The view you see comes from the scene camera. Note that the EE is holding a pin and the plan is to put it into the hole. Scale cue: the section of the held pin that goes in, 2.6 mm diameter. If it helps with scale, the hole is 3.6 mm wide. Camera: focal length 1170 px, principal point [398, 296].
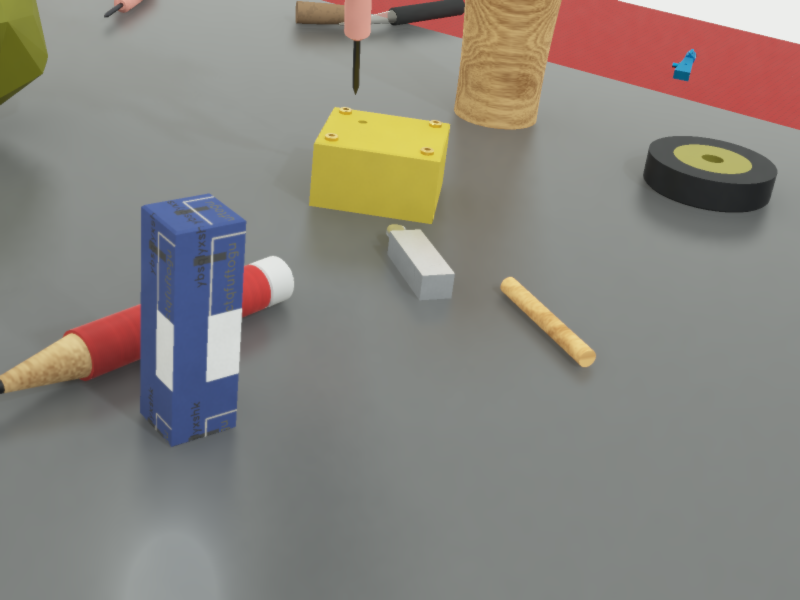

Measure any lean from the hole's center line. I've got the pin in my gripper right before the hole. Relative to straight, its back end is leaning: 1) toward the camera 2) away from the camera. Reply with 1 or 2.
1

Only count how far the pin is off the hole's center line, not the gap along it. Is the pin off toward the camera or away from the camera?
toward the camera

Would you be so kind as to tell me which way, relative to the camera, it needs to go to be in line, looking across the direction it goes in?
Away from the camera

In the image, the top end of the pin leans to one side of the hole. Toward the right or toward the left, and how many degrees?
Toward the left, 3°

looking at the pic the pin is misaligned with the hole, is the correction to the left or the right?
to the right
